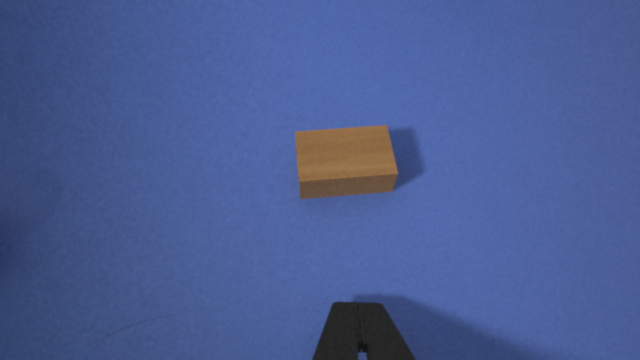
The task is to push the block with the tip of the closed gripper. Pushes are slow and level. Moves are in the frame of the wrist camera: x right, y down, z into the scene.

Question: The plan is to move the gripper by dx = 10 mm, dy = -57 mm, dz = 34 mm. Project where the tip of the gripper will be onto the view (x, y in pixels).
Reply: (372, 150)

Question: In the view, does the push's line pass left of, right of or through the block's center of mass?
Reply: Right of it

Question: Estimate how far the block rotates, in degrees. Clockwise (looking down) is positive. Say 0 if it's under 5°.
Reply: -36

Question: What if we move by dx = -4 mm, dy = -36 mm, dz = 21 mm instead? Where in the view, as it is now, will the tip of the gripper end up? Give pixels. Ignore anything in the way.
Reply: (341, 199)

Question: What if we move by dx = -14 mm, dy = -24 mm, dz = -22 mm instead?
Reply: (317, 247)
